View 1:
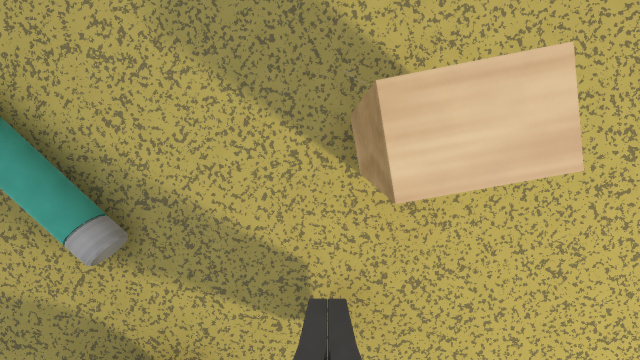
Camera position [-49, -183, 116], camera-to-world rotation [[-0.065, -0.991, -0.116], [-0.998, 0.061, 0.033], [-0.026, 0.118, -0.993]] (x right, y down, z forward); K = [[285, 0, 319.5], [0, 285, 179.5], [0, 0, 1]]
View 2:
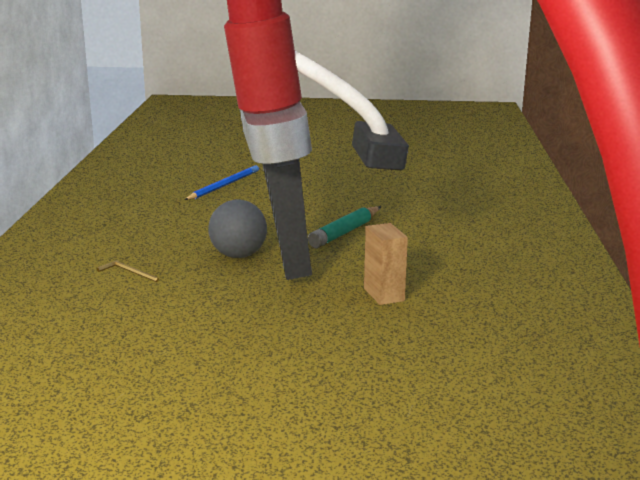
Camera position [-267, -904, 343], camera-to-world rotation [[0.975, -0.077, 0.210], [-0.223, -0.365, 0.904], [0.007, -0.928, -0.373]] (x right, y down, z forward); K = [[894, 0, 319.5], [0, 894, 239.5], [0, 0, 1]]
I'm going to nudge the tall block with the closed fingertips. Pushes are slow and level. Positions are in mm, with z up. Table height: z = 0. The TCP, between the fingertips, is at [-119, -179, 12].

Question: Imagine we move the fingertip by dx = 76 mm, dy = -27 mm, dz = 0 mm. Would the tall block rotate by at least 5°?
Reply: Yes

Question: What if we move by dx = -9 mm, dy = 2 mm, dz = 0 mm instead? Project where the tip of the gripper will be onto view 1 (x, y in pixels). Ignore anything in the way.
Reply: [324, 346]
